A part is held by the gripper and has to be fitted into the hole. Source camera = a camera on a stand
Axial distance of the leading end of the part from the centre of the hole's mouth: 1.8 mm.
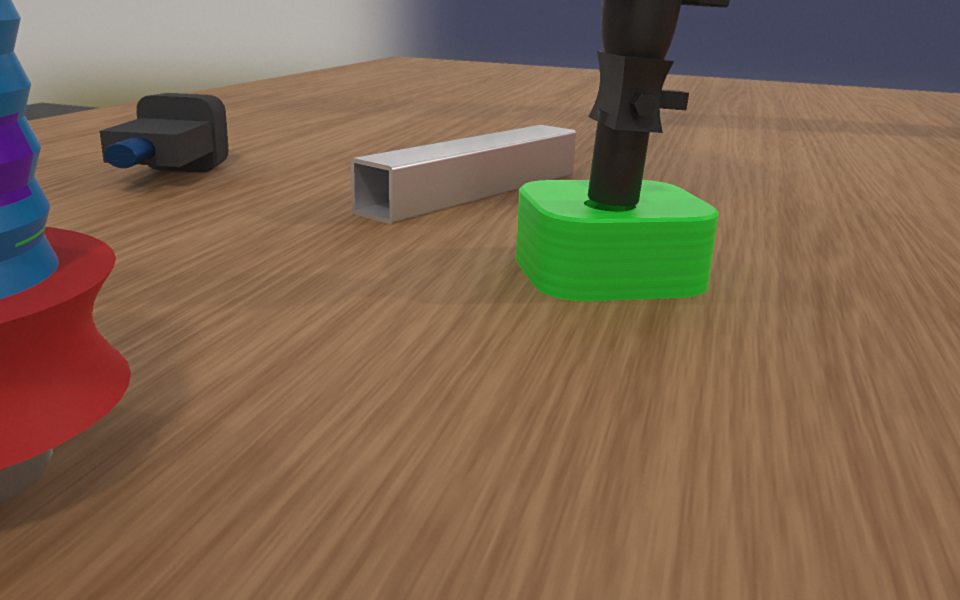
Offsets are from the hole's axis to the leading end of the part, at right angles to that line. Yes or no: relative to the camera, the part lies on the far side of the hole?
No
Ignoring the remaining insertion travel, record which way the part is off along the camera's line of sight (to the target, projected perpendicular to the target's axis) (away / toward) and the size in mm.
Toward, 2.2 mm
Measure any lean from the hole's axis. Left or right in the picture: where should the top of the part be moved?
Left
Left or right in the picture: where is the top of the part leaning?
Right
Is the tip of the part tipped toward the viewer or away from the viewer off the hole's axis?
Toward
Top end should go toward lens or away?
toward
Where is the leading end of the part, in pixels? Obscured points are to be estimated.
(612, 200)
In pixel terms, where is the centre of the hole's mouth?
(609, 204)
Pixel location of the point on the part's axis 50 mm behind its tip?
(641, 5)
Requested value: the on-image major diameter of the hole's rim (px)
52 px
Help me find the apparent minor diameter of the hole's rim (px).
13 px
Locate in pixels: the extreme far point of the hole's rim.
(610, 198)
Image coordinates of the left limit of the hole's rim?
(583, 202)
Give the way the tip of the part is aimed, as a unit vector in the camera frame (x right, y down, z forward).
[-0.09, 0.94, 0.33]
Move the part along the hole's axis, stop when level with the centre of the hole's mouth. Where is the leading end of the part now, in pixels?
(612, 206)
